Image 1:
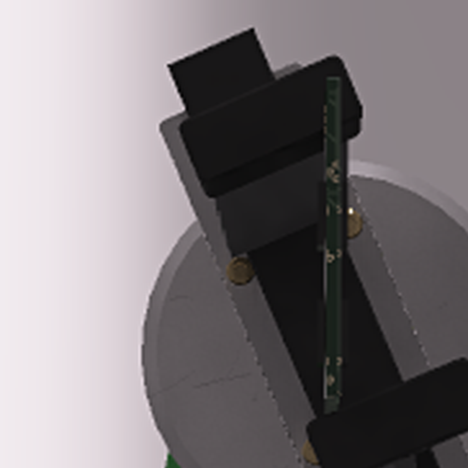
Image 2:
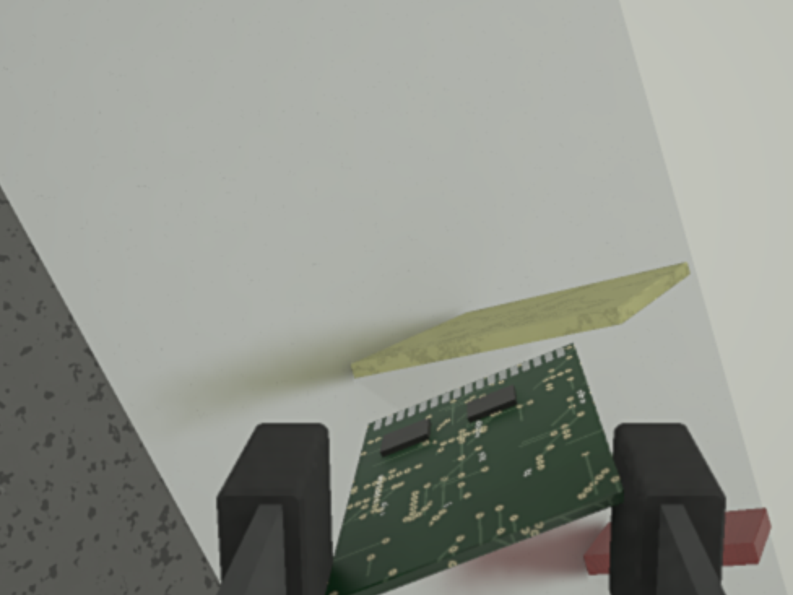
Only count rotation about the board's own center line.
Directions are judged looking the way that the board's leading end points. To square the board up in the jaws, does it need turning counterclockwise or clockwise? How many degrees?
23° clockwise
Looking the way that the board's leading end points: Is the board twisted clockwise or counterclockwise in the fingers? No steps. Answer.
counterclockwise
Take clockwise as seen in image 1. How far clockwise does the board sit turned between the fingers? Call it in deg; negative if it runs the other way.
+23
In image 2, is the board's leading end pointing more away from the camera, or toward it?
away
